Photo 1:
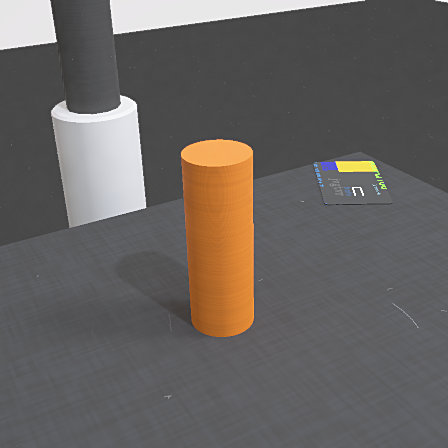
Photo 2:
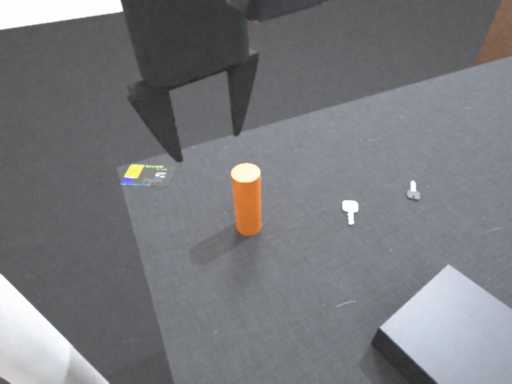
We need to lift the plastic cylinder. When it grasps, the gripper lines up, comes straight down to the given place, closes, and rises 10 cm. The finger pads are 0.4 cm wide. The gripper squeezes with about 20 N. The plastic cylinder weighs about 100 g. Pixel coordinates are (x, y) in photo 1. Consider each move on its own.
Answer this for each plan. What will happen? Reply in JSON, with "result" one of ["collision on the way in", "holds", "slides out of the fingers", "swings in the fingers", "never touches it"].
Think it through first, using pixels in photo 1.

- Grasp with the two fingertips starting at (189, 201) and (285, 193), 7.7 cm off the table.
Way in: a finger hits the plastic cylinder at (181, 155).
Answer: {"result": "collision on the way in"}

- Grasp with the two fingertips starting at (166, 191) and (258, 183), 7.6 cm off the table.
Way in: clear.
The fingers overlap it by 2.8 cm from their tips.
They meet a corner or a slope.
That's too steep for friction to hold.
Answer: {"result": "slides out of the fingers"}

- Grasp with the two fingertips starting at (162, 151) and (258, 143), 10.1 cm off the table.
Way in: clear.
The fingers overlap it by 0.3 cm from their tips.
They meet a corner or a slope.
That's too steep for friction to hold.
Answer: {"result": "slides out of the fingers"}

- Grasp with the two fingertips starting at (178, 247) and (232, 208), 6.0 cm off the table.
Way in: clear.
The fingers overlap it by 4.4 cm from their tips.
Width at the pads: 3.4 cm
Once gripped, the pads press on it about 15° from head-on.
Weight: about 100 g
Center of mass: (219, 240), 0.7 cm horizontally from the middle of where it's gripped
The pads can hold that.
Answer: {"result": "holds"}

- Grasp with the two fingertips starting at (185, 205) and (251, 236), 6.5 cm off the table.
Way in: clear.
The fingers overlap it by 3.9 cm from their tips.
Width at the pads: 3.6 cm
Once gripped, the pads press on it head-on.
Weight: about 100 g
Center of mass: (219, 240), 0.2 cm horizontally from the middle of where it's gripped
The pads can hold that.
Answer: {"result": "holds"}
